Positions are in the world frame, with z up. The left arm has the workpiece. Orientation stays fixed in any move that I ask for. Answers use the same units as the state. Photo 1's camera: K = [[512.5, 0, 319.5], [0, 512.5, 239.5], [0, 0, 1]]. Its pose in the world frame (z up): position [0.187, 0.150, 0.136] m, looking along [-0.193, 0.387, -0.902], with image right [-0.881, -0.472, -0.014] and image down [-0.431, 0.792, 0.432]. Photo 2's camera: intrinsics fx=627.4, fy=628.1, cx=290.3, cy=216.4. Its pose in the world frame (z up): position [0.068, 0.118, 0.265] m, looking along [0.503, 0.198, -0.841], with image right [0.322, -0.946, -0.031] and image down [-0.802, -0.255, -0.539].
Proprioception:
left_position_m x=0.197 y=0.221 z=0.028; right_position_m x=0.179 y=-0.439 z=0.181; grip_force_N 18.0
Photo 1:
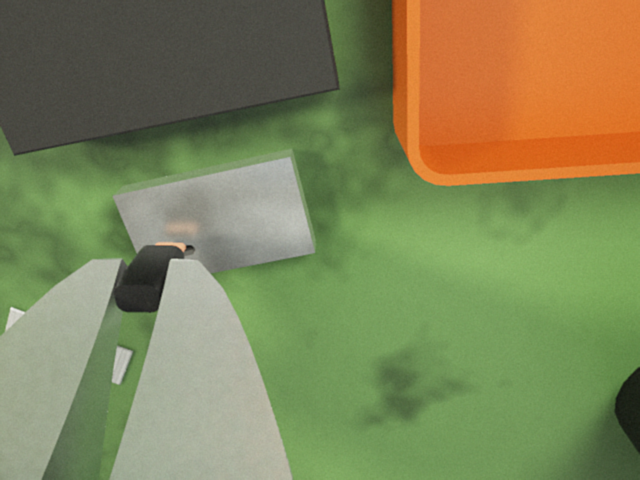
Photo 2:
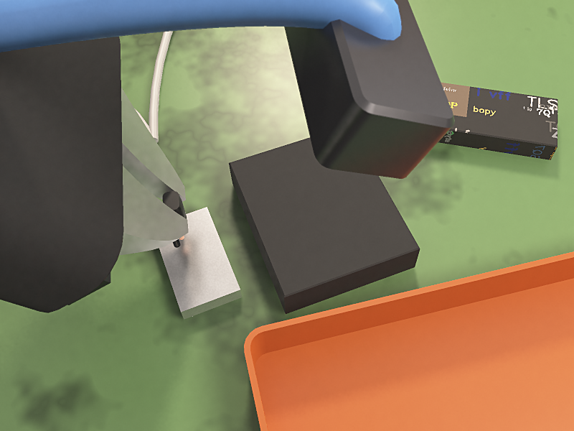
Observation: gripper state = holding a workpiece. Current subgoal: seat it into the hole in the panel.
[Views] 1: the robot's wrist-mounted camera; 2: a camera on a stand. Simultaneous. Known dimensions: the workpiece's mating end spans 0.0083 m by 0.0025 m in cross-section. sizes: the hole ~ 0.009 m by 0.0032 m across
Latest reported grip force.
18.0 N
